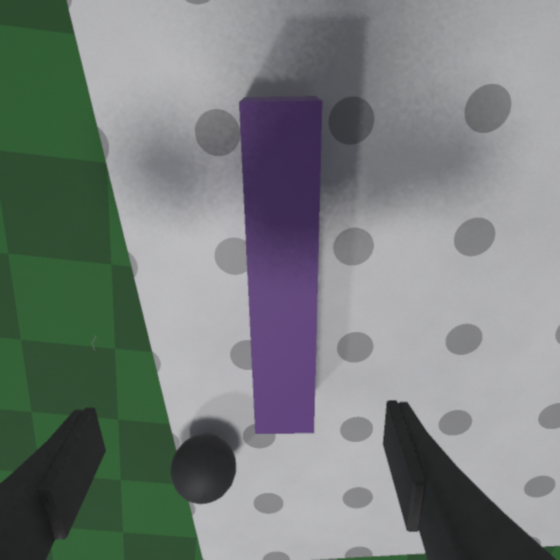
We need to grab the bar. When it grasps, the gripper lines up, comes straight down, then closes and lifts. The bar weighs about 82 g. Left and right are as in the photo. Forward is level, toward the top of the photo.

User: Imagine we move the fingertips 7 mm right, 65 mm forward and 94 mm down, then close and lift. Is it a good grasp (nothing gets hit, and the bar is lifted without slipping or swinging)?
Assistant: Yes
